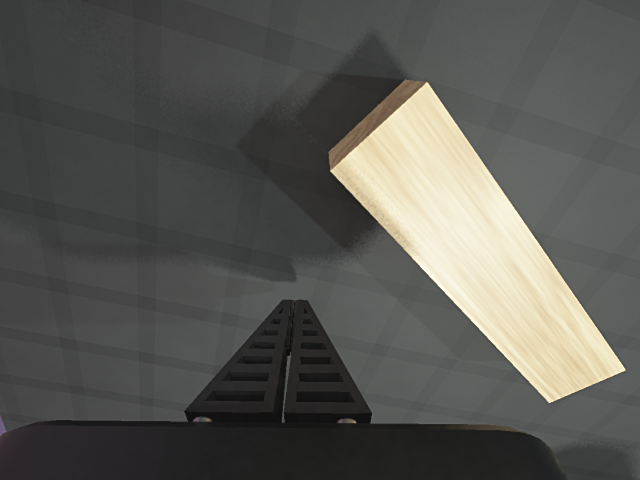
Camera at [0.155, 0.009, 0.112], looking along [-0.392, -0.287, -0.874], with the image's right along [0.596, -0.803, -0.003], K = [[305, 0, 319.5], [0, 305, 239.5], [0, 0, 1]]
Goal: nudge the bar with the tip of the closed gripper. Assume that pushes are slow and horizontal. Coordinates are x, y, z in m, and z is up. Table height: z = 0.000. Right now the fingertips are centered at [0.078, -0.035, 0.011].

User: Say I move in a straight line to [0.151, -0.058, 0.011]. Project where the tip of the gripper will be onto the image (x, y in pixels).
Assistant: [462, 207]

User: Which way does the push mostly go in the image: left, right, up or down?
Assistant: right

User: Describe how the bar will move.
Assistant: It slides, and turns clockwise by about 20° (seen from above).

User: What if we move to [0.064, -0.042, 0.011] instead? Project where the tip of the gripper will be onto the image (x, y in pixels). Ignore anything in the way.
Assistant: [292, 329]

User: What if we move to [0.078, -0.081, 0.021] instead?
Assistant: [378, 366]

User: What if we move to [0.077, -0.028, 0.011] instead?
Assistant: [280, 296]

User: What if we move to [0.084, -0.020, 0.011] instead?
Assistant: [273, 277]

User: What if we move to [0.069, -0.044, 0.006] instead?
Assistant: [302, 318]
